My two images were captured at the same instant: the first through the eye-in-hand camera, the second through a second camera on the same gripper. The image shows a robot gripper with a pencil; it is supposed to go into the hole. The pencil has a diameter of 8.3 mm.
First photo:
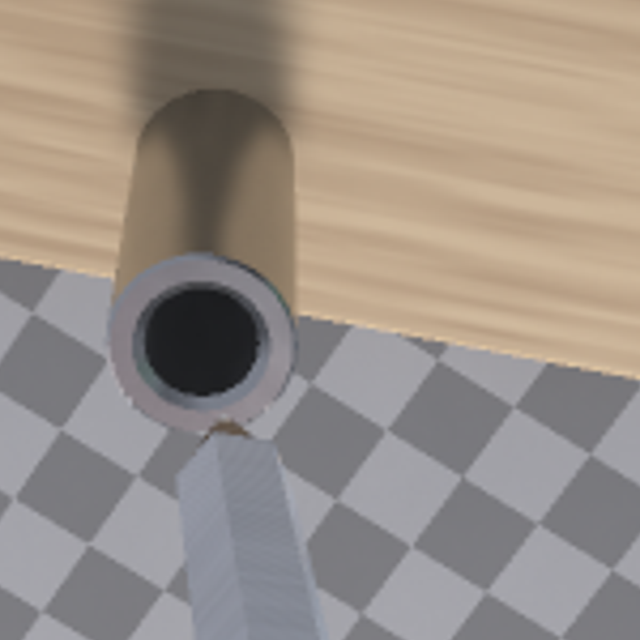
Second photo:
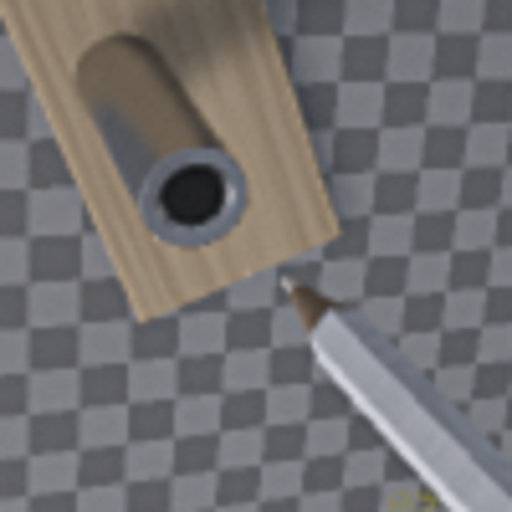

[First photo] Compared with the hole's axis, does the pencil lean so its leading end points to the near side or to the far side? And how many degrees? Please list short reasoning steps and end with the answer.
If it were straight, the pencil would be seen about 22° from end-on
It's seen about 17° from end-on
Its rear end leans 22 - 17 = 5° to the near side, so its leading end points to the far side
So: 5° to the far side
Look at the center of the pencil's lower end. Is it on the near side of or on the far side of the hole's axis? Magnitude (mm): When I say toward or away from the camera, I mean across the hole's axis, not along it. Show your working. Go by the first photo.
The first photo: leading end at (222, 420), hole at (201, 346)
The second photo: leading end at (285, 278), hole at (196, 199)
Let g be the gap along the axis, d the offset away from the first photo's camera, and s the offset to the right in the first photo
s ≈ 2.1 mm
In the first photo it looks 5.4 mm out along the axis: 0.35 g + 0.93 d - 0.01 s = 5.4
In the second photo it looks 15.0 mm out along the axis: 0.48 g - 0.02 d + 0.88 s = 15.0
Solving: g = 27.2 mm, d = -4.4 mm
So: 4.4 mm to the near side
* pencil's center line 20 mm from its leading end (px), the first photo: (237, 502)
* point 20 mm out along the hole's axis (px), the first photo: (194, 437)
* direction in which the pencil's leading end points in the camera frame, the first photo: [0.01, -0.18, 0.98]
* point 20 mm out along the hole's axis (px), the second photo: (233, 259)
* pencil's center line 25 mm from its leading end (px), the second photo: (370, 368)
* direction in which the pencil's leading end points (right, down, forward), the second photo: [-0.53, -0.44, 0.73]
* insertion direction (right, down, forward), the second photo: [-0.42, -0.44, 0.79]
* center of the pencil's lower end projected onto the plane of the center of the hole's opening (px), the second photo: (230, 194)
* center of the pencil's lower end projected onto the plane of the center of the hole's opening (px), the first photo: (229, 296)
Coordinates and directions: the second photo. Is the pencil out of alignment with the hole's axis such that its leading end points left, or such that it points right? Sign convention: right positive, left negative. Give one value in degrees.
-7
